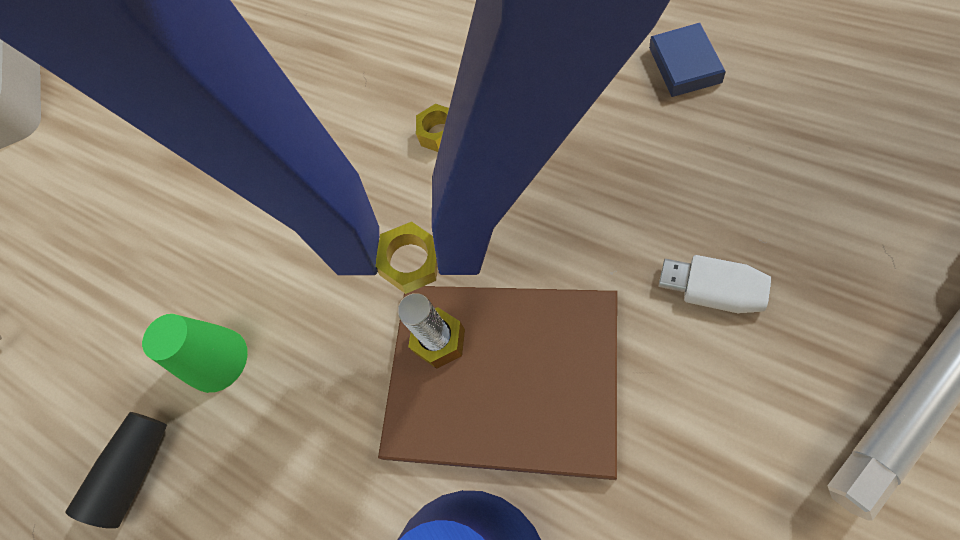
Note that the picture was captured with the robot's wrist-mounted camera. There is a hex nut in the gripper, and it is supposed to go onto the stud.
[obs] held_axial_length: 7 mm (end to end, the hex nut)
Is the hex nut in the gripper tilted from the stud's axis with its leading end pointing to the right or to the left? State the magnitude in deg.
11° left
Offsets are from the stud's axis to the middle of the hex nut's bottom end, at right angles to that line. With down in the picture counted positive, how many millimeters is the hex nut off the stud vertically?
-9.4 mm
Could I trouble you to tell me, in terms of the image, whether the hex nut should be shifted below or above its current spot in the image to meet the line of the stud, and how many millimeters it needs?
Below, 9.4 mm
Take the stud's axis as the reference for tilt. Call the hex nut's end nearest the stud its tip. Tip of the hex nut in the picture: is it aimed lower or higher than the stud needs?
higher
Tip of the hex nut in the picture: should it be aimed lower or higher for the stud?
lower
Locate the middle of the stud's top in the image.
x=413, y=308
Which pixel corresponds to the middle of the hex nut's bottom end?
x=410, y=262
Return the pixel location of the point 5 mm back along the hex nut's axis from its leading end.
x=407, y=255
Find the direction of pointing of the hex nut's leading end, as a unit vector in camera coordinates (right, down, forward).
[-0.02, 0.31, 0.95]
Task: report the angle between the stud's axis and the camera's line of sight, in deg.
26
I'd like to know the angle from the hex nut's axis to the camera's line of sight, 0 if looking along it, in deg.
19
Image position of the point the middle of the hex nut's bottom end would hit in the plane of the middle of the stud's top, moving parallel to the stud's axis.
x=415, y=270
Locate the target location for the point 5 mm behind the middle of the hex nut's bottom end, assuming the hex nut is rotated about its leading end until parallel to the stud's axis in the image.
x=403, y=253
